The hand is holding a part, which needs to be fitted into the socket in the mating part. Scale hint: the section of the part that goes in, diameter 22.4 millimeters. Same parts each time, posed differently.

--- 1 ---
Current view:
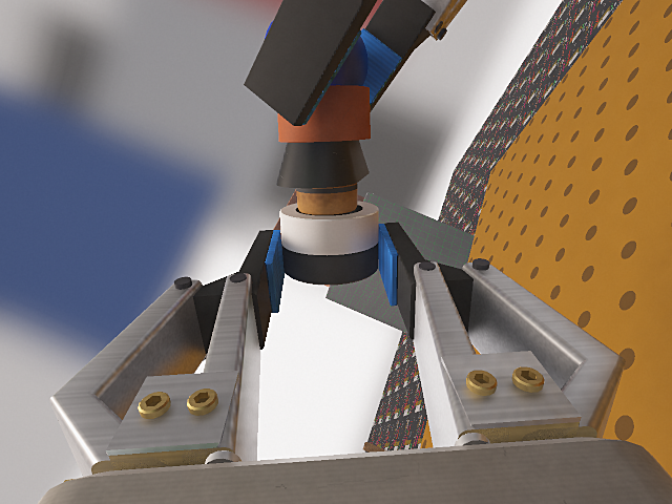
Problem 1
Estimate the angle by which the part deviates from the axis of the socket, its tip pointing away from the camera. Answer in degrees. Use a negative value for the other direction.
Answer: 0

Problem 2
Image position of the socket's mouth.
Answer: (329, 208)

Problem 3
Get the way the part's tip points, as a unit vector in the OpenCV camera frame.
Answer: [0.03, 0.95, 0.30]

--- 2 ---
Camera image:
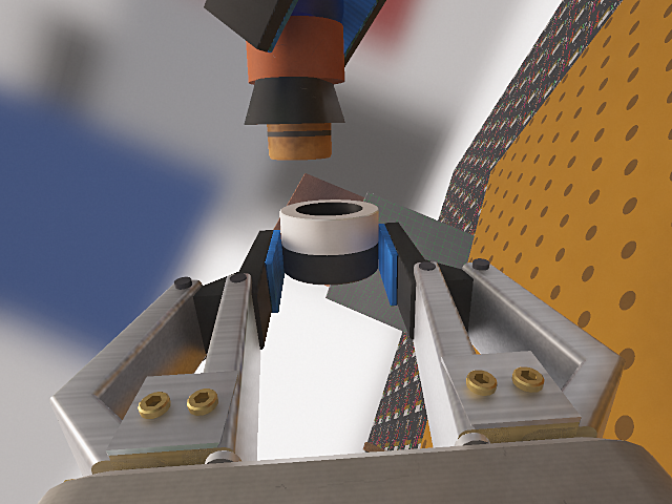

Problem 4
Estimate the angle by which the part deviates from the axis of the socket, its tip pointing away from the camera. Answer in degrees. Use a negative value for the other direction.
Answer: 0

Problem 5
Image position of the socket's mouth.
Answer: (329, 208)

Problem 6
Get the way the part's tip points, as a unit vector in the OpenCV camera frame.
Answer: [0.02, 0.95, 0.30]

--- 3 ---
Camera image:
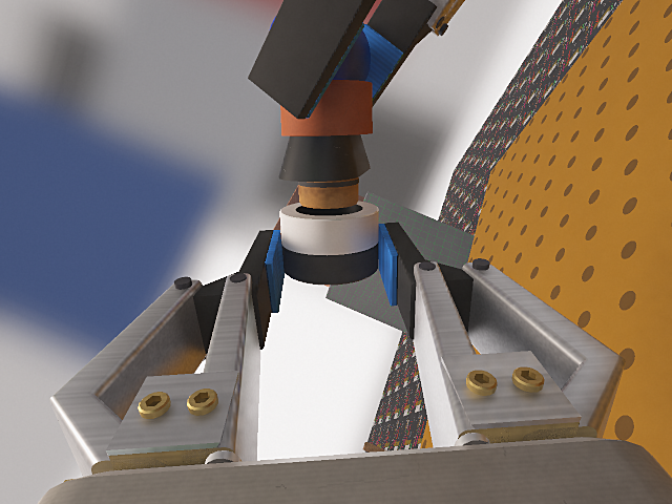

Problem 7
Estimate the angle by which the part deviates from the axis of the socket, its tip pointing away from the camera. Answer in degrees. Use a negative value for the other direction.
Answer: 0

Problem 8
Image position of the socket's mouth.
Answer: (329, 208)

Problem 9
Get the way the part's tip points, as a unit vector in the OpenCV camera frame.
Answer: [0.02, 0.95, 0.30]

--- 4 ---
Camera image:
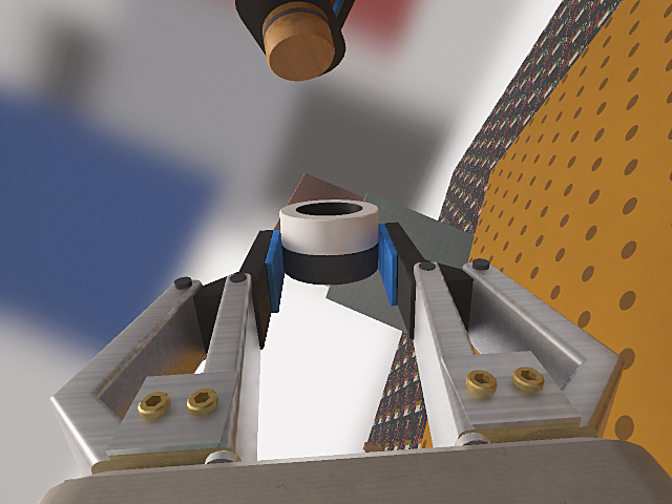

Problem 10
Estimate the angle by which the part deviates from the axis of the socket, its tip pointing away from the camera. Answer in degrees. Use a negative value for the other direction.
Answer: -32

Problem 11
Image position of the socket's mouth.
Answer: (329, 208)

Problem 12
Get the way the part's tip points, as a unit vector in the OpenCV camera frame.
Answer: [0.18, 0.95, -0.24]

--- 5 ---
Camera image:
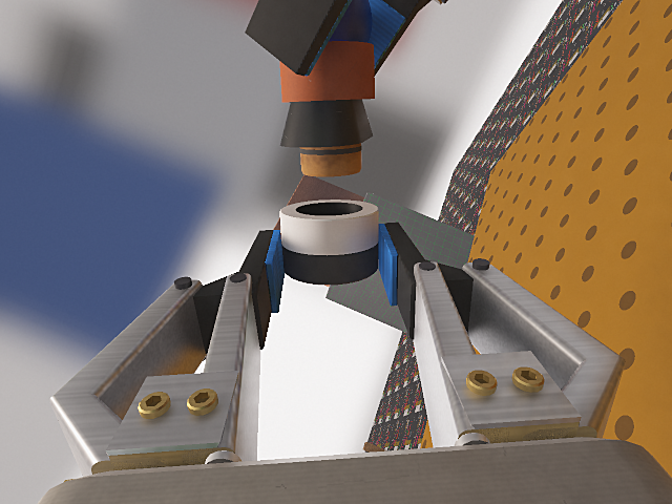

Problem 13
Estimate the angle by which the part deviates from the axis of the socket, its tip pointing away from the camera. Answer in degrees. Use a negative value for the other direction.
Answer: 3

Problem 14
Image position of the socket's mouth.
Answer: (329, 208)

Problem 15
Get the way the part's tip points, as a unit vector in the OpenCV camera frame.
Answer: [0.04, 0.94, 0.35]
